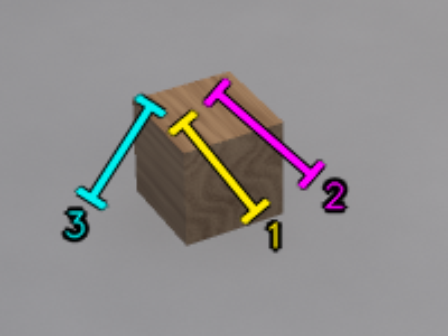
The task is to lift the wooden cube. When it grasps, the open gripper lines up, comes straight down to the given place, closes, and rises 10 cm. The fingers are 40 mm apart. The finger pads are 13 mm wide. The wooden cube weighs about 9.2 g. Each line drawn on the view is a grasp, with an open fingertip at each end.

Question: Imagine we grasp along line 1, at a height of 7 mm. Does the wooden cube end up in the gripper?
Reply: Yes
